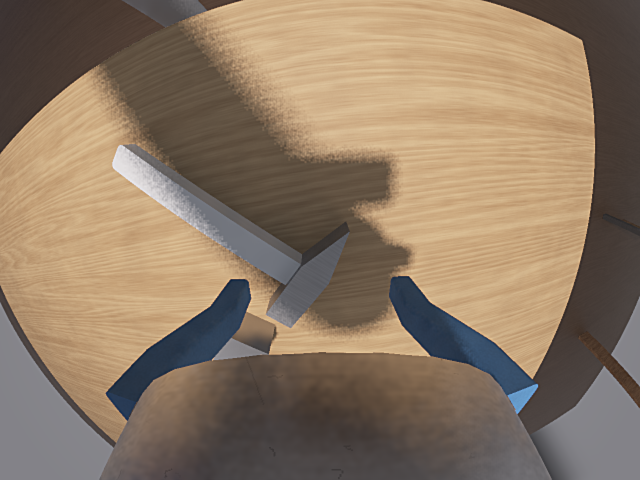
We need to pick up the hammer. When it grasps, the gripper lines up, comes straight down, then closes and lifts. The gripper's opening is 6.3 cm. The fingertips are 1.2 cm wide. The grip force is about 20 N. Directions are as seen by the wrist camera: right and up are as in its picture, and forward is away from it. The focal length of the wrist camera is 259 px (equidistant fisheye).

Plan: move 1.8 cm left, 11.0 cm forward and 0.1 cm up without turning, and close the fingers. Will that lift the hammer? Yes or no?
No

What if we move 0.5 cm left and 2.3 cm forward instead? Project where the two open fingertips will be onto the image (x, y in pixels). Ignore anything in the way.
[253, 281] and [370, 280]

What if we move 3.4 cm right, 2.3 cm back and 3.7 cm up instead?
[328, 197] and [483, 200]
